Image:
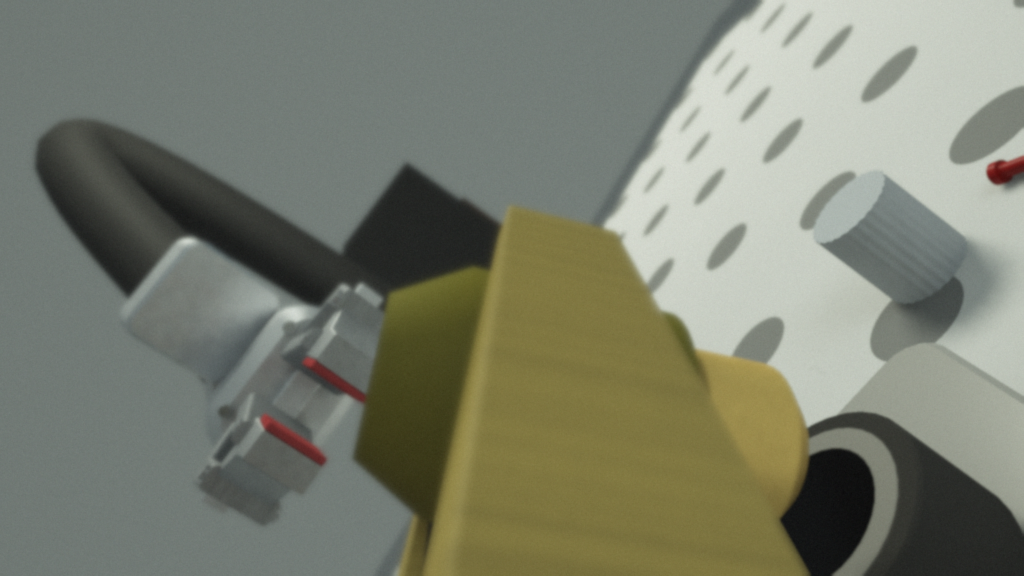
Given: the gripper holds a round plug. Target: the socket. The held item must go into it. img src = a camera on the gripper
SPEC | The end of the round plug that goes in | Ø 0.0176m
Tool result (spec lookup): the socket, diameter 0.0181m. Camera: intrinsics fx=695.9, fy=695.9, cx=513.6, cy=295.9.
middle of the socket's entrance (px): [809, 516]
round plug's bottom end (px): [771, 454]
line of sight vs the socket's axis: 55 degrees
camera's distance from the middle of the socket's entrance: 9.1 cm
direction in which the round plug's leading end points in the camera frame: [0.96, 0.22, 0.17]
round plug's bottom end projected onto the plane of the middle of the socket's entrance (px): [869, 522]
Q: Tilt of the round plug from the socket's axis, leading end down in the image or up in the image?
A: up
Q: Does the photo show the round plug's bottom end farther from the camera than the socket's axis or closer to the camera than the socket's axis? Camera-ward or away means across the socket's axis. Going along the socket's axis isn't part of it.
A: closer
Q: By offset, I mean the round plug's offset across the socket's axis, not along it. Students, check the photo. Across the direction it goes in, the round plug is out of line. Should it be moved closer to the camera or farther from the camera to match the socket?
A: Farther
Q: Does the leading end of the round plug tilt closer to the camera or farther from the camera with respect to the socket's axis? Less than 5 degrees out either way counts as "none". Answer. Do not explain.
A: none
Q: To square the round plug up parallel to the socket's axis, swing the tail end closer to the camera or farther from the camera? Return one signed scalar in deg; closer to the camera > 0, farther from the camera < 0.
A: -3
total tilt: 22 degrees
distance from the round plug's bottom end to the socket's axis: 8.9 mm
